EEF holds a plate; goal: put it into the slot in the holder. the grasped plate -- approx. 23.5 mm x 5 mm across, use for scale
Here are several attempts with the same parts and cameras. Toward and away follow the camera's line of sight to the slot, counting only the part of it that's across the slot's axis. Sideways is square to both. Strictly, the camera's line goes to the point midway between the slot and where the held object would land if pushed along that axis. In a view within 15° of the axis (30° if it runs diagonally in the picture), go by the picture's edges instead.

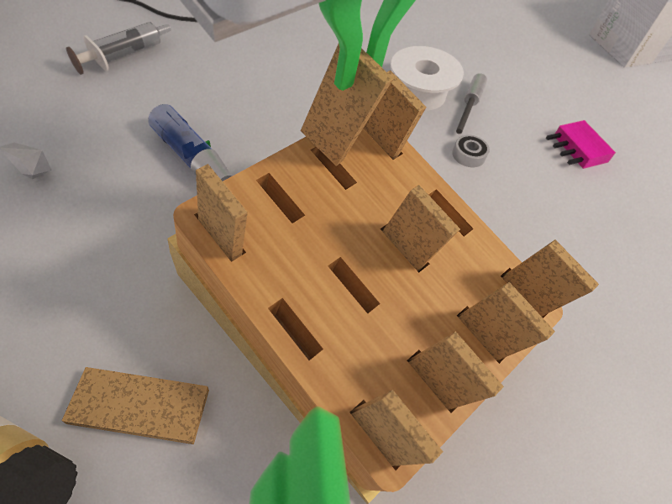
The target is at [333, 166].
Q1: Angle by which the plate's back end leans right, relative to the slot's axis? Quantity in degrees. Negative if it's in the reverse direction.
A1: 6
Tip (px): [321, 146]

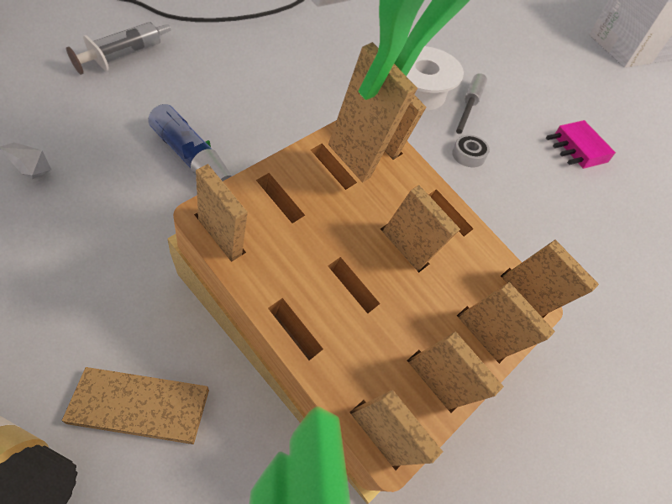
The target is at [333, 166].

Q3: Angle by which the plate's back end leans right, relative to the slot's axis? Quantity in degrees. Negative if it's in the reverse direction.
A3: 0
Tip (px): [349, 161]

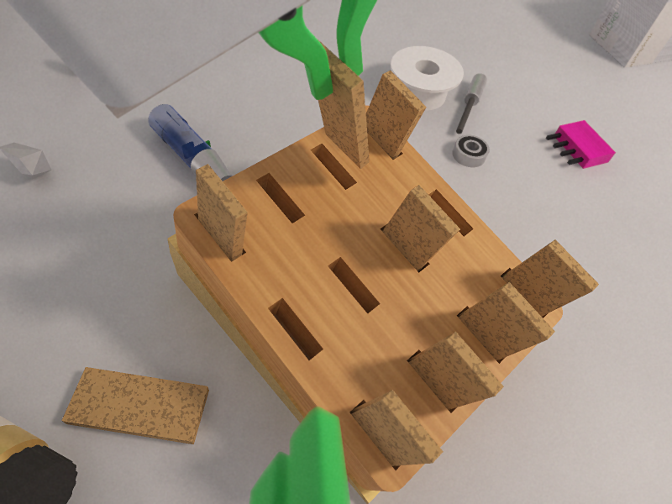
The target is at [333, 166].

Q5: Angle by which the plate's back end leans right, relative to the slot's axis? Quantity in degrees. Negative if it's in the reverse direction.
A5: -16
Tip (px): [347, 148]

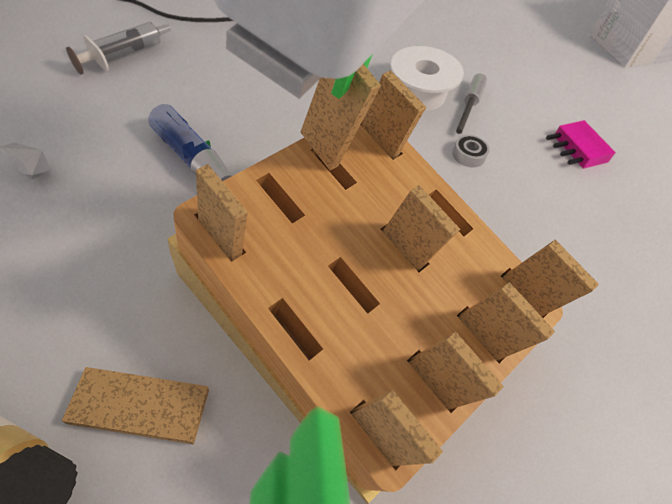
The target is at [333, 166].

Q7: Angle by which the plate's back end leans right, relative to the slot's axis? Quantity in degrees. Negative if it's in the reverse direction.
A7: 4
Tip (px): [319, 149]

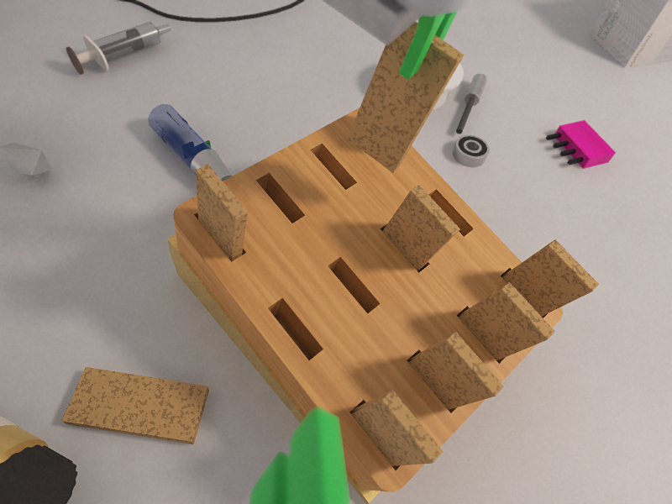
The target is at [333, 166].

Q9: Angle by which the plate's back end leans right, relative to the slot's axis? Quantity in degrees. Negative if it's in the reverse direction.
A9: 0
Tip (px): [372, 153]

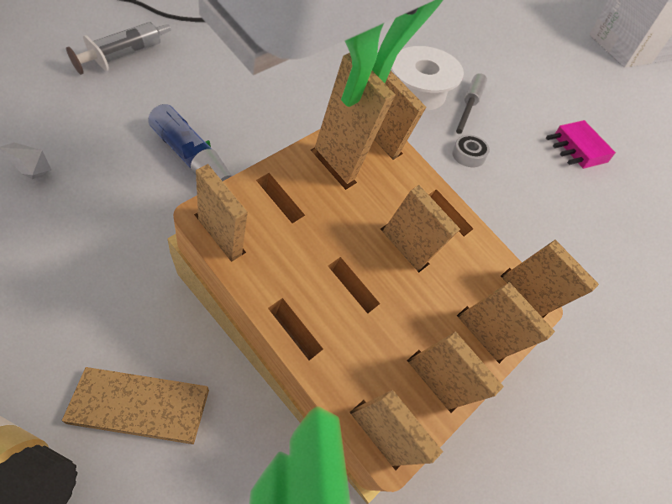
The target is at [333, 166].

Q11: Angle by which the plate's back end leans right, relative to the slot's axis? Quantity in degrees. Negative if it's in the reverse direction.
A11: 0
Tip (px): [334, 163]

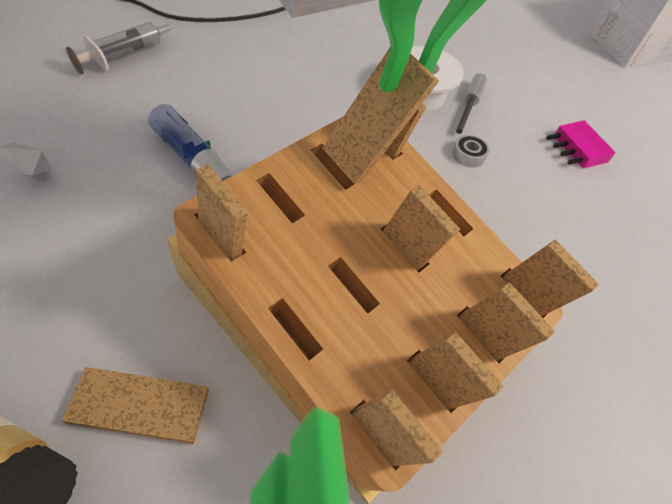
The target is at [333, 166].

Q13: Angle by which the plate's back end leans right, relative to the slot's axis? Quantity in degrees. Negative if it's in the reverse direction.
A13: 12
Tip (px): [341, 165]

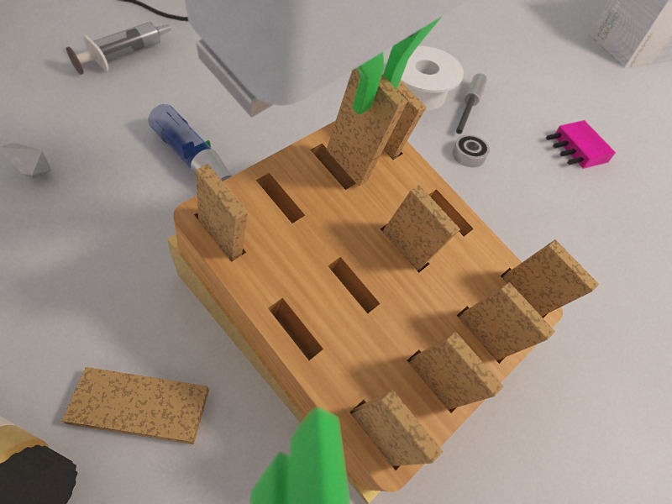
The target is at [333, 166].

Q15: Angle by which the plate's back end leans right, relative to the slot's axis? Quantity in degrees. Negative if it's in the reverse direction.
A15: -1
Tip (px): [346, 165]
